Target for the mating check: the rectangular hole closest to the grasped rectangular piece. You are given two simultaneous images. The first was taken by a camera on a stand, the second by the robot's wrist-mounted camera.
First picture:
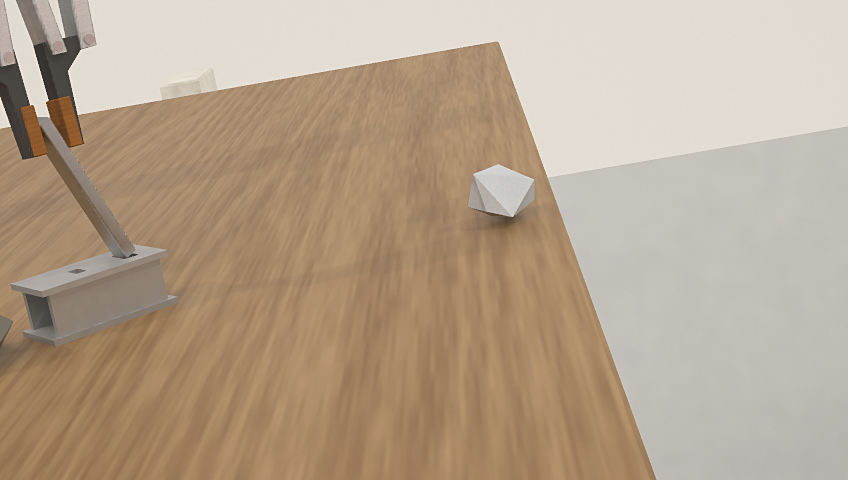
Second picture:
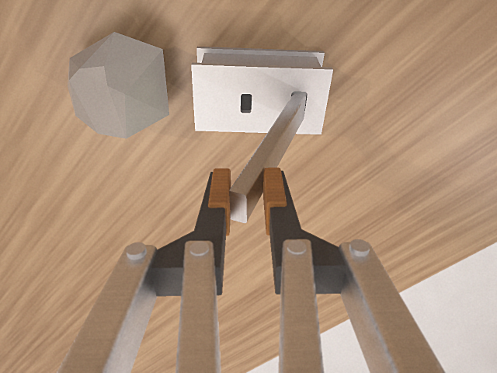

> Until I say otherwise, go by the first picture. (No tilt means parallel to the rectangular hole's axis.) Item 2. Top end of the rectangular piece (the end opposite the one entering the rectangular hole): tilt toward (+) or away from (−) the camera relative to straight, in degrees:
12°
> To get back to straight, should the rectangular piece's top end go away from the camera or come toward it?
Away
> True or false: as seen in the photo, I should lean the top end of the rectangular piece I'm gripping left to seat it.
False
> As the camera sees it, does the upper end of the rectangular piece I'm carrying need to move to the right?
Yes
